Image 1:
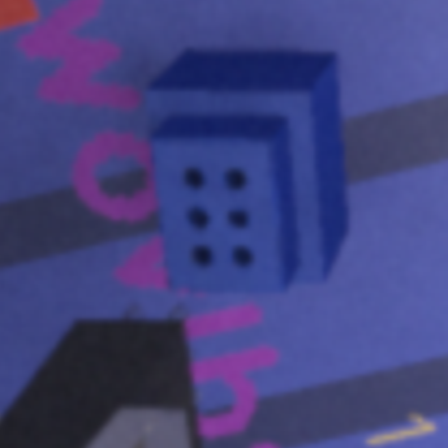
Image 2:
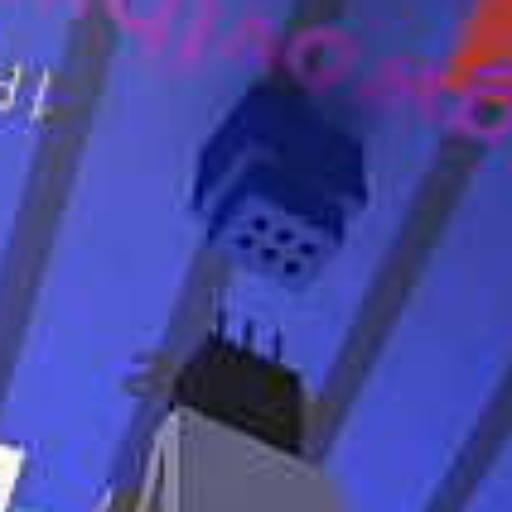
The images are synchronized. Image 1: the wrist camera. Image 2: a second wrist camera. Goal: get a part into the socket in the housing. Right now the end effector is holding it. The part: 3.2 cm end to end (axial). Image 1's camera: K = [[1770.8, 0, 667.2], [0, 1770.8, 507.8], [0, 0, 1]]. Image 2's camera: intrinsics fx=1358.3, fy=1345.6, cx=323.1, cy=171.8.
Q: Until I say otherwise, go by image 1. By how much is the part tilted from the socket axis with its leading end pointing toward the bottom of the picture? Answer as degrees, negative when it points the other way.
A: 0
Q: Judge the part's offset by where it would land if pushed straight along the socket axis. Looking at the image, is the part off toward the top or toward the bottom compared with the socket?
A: It's off toward the bottom of the image.
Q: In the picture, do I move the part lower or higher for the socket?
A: Move it higher in the picture.
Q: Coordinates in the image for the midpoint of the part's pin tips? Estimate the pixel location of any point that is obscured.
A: [165, 353]
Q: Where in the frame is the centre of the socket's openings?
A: [217, 218]
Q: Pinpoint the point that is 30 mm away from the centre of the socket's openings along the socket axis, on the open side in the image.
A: [124, 356]
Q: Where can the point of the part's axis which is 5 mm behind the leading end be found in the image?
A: [148, 379]
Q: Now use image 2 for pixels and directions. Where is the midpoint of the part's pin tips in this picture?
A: [241, 335]
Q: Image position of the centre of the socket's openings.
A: [276, 246]
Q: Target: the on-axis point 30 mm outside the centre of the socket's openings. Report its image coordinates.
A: [268, 414]
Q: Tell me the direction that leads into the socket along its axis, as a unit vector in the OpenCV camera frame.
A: [0.00, -0.56, 0.83]
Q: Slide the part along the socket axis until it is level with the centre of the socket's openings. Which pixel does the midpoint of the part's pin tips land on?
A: [249, 231]
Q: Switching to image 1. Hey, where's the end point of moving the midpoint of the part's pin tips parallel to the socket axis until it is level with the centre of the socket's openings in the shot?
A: [221, 263]
